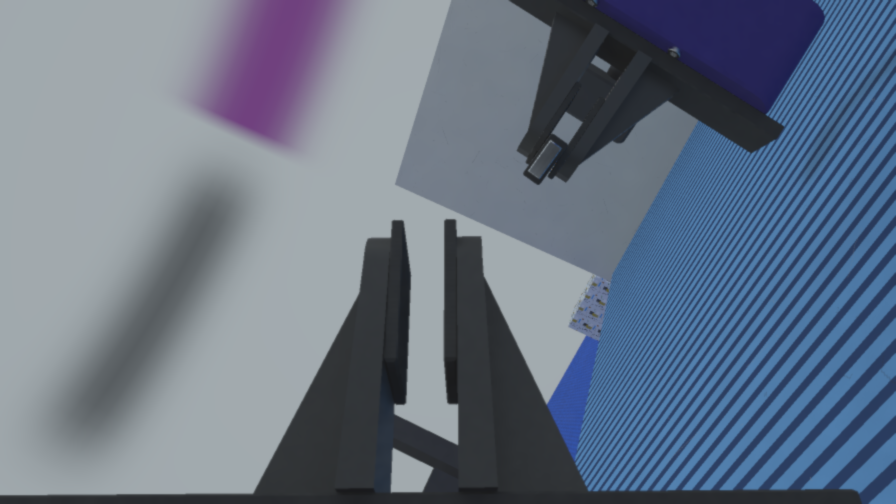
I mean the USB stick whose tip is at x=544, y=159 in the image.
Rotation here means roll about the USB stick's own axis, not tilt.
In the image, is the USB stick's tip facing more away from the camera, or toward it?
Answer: Toward
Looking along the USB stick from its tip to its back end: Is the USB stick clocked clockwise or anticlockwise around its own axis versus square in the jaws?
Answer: Clockwise
